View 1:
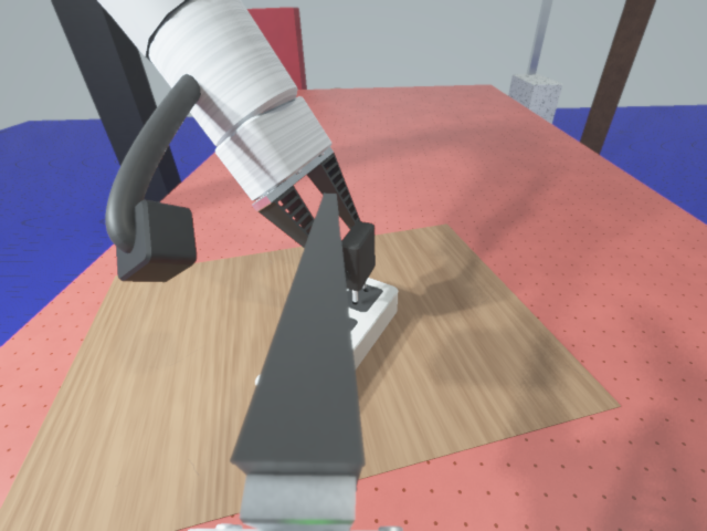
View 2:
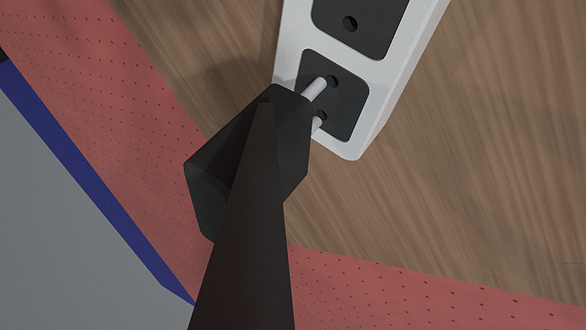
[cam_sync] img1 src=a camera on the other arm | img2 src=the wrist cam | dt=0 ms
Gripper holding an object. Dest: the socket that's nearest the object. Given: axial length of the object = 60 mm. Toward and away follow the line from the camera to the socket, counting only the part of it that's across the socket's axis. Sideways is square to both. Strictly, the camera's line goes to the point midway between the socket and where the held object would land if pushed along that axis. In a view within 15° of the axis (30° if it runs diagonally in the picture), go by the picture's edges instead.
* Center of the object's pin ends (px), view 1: (359, 293)
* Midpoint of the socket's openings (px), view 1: (361, 296)
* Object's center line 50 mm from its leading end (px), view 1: (357, 244)
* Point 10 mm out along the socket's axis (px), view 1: (360, 287)
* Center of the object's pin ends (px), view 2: (319, 101)
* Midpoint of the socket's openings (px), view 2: (326, 99)
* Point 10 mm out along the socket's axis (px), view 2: (312, 114)
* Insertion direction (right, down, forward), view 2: [0.56, -0.64, 0.52]
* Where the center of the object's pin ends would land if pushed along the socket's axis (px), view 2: (327, 94)
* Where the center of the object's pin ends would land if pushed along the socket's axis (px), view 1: (359, 298)

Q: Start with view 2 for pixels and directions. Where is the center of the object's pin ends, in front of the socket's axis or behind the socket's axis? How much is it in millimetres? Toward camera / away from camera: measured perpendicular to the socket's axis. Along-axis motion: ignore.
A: In front, 2.3 mm

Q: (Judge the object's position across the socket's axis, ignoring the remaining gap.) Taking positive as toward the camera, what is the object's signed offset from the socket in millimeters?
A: +2.3 mm

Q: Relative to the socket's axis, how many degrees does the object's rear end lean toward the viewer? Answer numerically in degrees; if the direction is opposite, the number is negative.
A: 0.9

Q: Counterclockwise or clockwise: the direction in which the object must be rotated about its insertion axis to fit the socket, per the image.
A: clockwise
